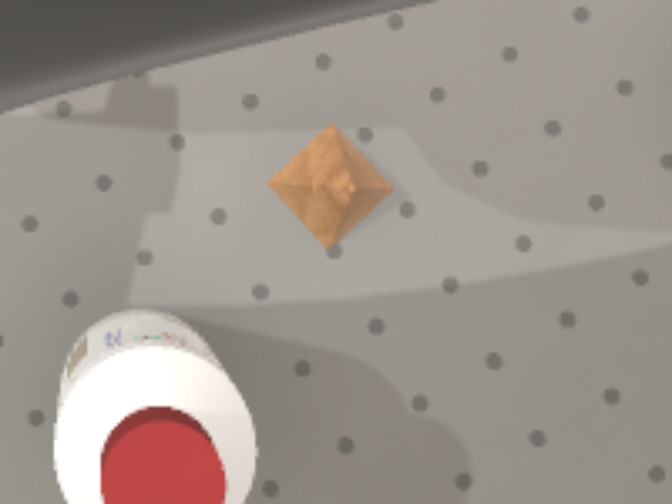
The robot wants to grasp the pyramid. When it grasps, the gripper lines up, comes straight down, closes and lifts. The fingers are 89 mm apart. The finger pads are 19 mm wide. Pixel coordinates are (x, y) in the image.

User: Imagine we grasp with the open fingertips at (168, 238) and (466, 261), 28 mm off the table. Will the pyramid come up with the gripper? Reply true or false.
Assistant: false
